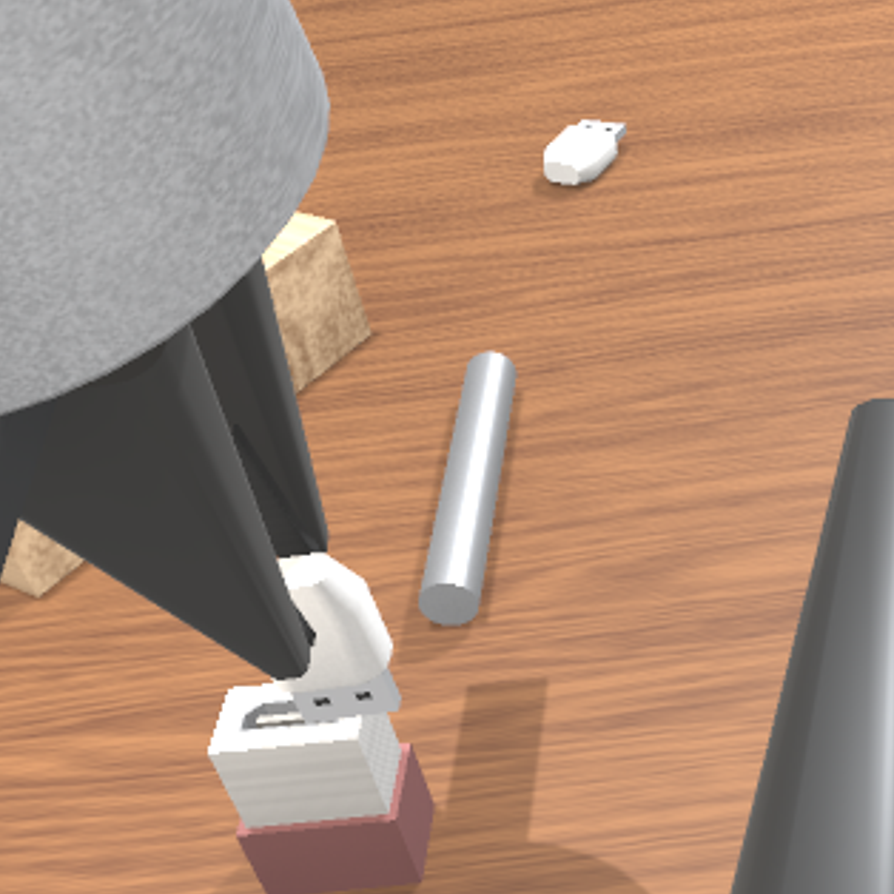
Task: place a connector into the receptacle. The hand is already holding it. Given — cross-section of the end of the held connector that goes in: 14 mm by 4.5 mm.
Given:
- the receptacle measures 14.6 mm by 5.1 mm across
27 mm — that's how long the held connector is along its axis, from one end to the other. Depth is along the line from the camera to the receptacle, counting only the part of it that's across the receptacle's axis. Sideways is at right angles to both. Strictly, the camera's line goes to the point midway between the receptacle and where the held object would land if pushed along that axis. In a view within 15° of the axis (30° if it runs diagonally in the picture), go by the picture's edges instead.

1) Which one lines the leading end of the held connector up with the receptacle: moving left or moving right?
left
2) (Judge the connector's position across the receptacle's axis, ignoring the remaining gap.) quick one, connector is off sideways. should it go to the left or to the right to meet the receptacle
to the left
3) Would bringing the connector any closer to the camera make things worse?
Yes
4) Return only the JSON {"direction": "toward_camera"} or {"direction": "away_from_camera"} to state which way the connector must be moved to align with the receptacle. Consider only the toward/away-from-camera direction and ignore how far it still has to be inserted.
{"direction": "away_from_camera"}
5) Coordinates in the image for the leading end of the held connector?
[355, 707]
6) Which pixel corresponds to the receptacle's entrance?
[291, 713]
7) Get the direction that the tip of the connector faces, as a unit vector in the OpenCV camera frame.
[0.13, 0.77, 0.63]
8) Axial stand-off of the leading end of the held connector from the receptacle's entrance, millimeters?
5.9 mm
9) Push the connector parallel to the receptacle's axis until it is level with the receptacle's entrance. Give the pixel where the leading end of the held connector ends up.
[365, 733]
